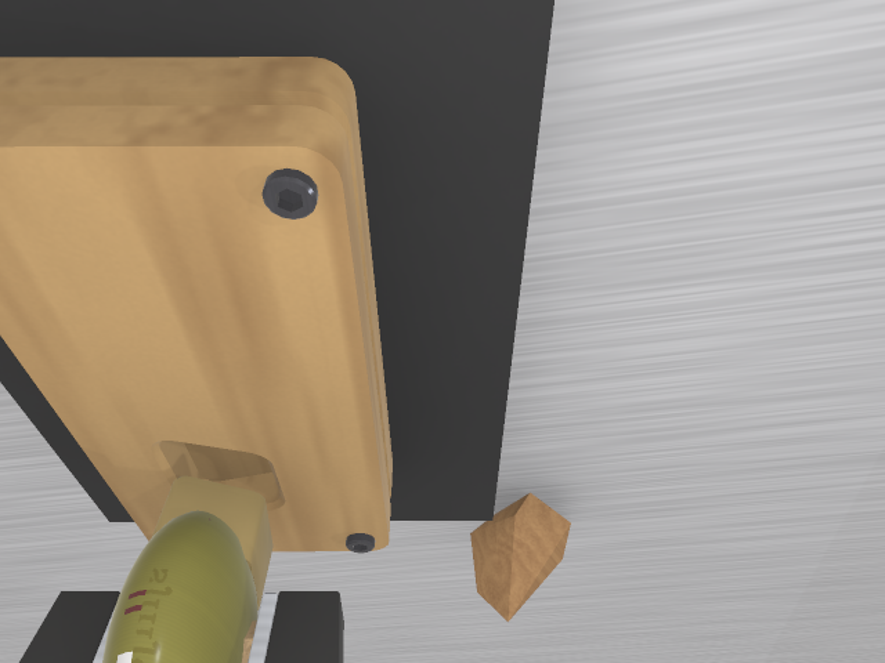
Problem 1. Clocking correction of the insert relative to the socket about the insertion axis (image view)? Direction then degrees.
CCW 2 deg
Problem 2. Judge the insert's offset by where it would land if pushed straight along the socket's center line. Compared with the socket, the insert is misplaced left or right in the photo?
Right
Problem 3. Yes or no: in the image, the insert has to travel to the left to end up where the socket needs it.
Yes
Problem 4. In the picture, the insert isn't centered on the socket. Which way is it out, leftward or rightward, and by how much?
Rightward, 1.8 mm
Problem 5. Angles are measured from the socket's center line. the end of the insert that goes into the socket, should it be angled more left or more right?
left
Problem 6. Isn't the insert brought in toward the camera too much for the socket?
No
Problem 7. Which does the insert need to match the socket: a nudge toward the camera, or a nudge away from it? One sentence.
It needs a nudge toward the camera.
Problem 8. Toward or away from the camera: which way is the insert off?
Away from the camera
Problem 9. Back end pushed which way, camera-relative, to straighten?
Away from the camera.
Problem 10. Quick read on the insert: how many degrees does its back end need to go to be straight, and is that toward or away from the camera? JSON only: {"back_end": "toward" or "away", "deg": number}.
{"back_end": "away", "deg": 11}
